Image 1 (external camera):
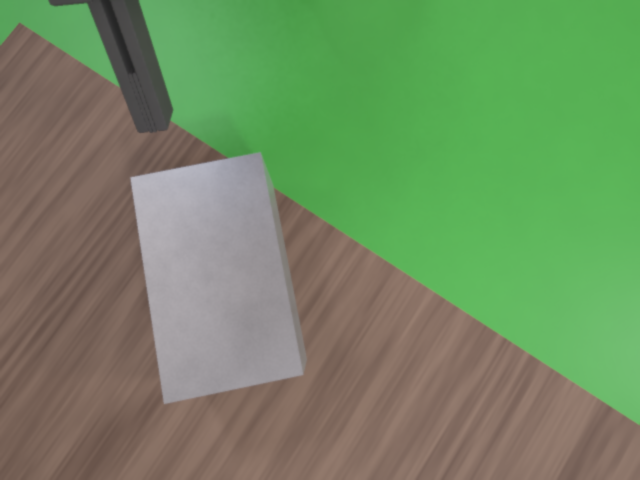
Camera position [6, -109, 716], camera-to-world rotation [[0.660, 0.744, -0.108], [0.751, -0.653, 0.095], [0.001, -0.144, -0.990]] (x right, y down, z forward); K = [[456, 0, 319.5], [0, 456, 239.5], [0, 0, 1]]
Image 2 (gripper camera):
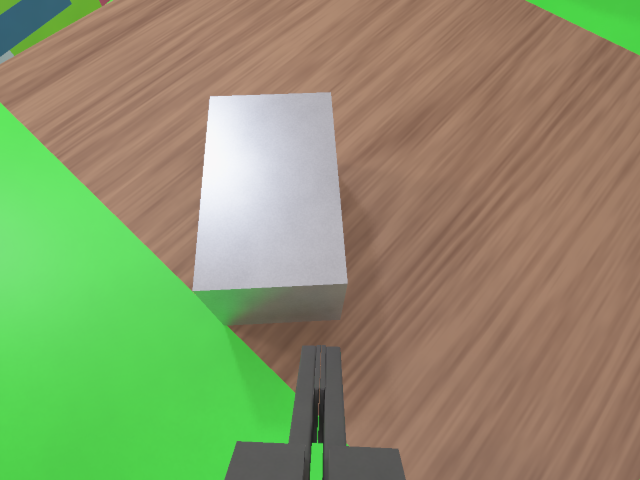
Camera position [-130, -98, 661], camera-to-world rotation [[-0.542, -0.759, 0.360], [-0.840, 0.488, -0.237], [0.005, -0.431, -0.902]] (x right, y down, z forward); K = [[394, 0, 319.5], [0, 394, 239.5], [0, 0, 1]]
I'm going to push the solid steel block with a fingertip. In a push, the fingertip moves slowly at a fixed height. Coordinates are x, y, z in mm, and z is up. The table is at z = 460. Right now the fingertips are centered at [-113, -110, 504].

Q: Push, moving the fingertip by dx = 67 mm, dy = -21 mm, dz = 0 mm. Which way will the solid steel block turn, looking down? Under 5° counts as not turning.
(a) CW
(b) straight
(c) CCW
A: b

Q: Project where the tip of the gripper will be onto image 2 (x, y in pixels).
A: [280, 212]

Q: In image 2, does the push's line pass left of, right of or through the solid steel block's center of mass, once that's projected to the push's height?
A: Through it

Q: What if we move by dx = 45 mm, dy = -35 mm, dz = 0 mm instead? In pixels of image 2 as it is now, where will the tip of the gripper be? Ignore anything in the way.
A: [331, 233]

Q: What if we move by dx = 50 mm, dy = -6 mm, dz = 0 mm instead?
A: [268, 258]

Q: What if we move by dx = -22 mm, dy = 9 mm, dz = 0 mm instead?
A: [332, 435]

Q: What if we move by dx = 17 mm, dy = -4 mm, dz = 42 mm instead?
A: [301, 291]

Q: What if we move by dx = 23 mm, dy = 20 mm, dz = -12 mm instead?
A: [249, 350]

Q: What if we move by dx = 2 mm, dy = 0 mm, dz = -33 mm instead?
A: [317, 374]

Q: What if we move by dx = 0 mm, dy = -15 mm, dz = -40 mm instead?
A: [345, 362]
